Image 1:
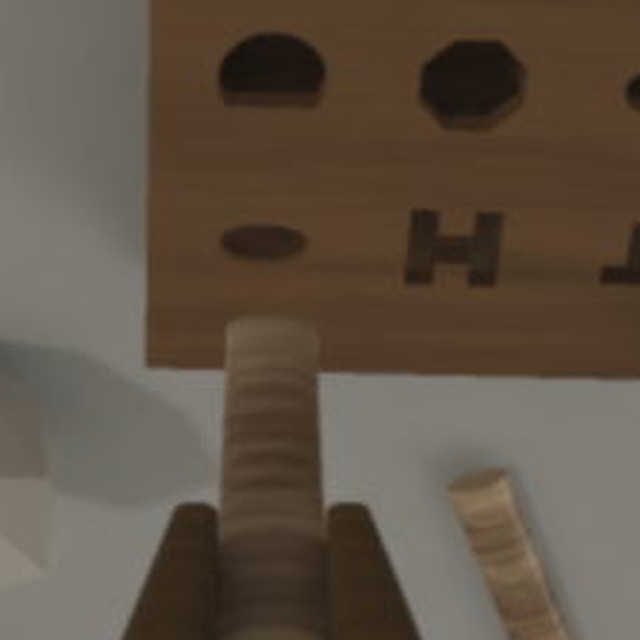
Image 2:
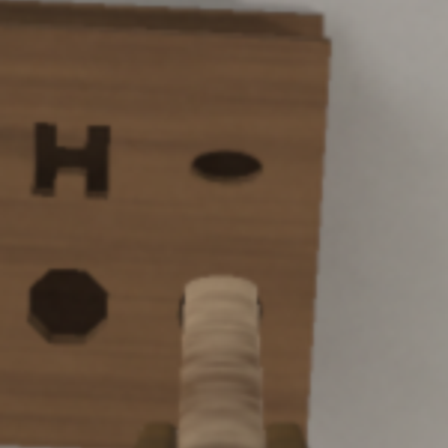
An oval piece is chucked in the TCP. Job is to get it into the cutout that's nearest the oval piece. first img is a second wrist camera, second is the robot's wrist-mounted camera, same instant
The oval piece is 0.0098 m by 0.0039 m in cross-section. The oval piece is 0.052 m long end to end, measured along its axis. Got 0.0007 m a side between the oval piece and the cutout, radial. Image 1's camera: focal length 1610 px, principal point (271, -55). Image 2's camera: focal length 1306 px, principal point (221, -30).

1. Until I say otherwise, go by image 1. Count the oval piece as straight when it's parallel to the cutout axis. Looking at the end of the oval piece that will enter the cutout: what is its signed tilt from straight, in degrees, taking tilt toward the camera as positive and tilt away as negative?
-8°
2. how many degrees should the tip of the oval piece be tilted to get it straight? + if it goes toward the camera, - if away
+8°
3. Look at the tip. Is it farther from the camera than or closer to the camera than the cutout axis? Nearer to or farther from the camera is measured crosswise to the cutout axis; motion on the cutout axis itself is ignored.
closer
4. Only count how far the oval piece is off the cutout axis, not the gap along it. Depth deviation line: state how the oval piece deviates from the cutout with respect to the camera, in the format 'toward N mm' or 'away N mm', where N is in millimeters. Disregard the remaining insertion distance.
toward 8 mm
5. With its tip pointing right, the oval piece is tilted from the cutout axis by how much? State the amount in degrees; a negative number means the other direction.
1
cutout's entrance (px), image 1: (264, 244)
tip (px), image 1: (271, 327)
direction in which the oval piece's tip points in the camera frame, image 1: [0.00, -0.32, 0.95]
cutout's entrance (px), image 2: (227, 168)
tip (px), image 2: (221, 287)
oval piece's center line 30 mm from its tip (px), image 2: (221, 430)
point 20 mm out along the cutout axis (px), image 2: (225, 216)
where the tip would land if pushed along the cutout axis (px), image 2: (223, 217)
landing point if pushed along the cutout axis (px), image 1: (268, 192)
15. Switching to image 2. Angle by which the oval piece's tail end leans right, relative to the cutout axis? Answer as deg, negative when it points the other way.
1
